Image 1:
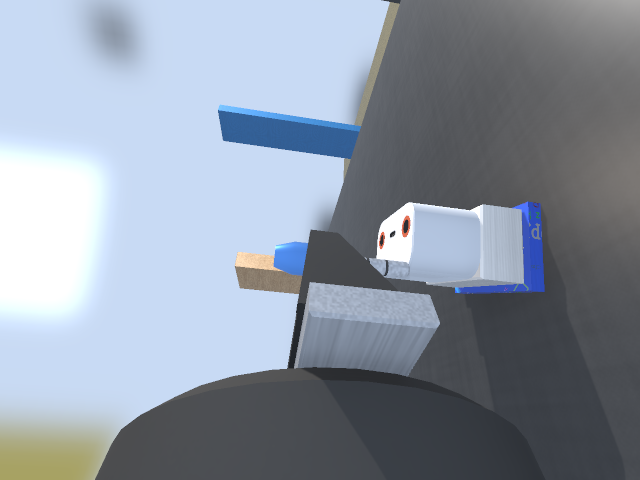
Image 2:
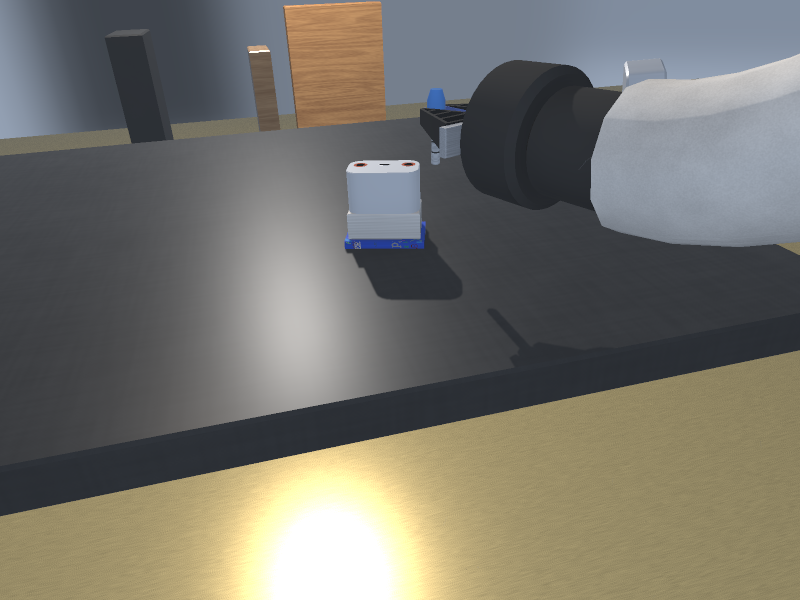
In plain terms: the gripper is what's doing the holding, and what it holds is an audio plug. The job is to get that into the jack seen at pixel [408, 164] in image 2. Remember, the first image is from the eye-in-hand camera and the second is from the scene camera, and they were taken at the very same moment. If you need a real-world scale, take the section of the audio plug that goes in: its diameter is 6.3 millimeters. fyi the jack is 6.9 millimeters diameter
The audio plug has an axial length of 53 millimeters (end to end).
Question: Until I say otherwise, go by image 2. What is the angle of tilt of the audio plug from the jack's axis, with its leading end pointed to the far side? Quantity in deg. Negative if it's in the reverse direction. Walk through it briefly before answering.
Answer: If it were straight, the audio plug would be seen about 74° from end-on
It's seen about 73° from end-on
Its tail end leans 74 - 73 = 1° to the near side, so its leading end points to the far side
Final answer: 1
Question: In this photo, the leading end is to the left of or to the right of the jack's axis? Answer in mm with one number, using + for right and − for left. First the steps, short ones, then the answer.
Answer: Leading end at (435, 164), jack at (408, 164)
Gap along the axis ≈ 6.7 mm
Pushed straight in, it lands at (435, 173)
Its miss has a component of 26.8 px right
Scale that way ≈ 1.32 px/mm
Offset = 26.8 / 1.32 = 20.3 mm
Final answer: 20.3
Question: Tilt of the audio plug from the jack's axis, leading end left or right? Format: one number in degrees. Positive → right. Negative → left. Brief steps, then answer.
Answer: Leading end at (435, 164)
50 mm back along its center line: (436, 93)
If it were straight, that would be at (435, 93)
The difference has a component of 1.0 px right
At about 1.45 px/mm, that's 1.0 / 1.45 = 0.7 mm
Its tail end leans asin(0.7 / 50) = 1° that way, so its leading end points left
Final answer: -1
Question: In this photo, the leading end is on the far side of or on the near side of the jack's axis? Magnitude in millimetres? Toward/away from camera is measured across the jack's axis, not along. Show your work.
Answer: Image 2: leading end at (435, 164), jack at (408, 164)
Image 1: leading end at (407, 270), jack at (405, 226)
Let g be the gap along the axis, d the offset away from image 2's camera, and s the offset to the right in image 2
s ≈ 20.3 mm
In image 2 it looks -0.6 mm out along the axis: 0.96 g + 0.28 d - 0.01 s = -0.6
In image 1 it looks 17.2 mm across the axis (down is positive): -0.95 d - 0.3 s = 17.2
Solving: g = 6.7 mm, d = -24.5 mm
Final answer: 24.5 mm to the near side
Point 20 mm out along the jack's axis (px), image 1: (365, 221)
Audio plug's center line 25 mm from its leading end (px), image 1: (346, 263)
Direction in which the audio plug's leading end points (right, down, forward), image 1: [0.99, 0.11, 0.11]
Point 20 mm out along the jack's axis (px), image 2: (407, 138)
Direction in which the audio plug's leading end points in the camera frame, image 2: [0.02, 0.87, 0.49]
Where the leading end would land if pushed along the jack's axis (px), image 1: (423, 272)
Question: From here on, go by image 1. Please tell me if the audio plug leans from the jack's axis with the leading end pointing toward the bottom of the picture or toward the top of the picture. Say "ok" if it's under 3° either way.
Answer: ok
